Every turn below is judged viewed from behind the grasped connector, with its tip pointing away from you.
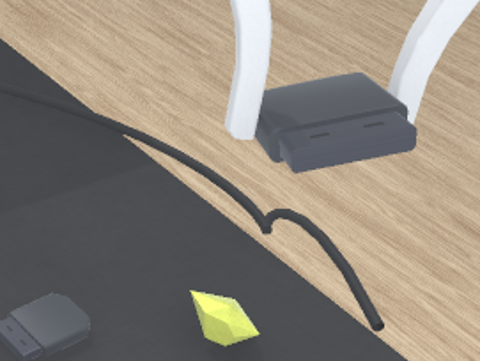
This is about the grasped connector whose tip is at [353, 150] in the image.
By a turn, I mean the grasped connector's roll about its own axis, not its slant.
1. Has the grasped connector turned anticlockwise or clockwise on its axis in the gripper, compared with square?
clockwise
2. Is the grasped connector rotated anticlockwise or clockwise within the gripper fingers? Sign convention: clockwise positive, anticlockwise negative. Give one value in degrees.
+15
